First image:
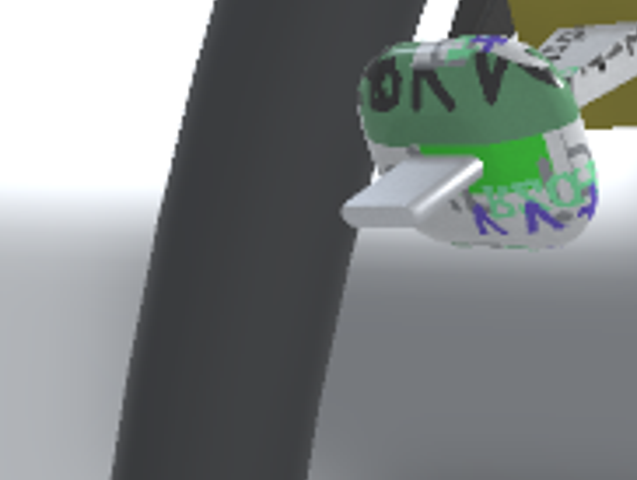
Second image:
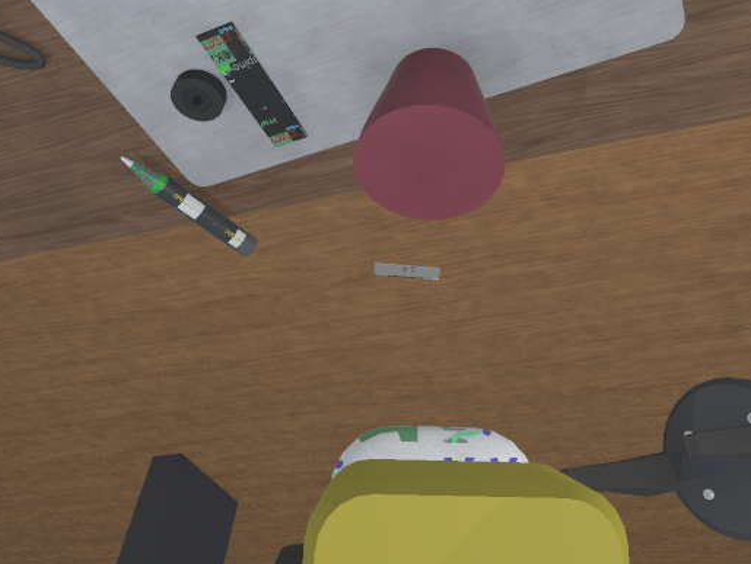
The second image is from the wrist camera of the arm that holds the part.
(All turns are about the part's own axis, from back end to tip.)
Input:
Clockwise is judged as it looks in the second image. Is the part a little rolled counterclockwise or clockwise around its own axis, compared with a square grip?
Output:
Clockwise
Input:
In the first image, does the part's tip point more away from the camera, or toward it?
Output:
Toward
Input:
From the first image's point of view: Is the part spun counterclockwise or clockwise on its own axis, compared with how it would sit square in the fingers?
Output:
Counterclockwise
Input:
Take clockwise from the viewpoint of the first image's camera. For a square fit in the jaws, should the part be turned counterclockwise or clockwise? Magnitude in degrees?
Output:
Clockwise, 4.7°
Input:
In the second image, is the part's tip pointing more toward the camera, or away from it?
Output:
Away
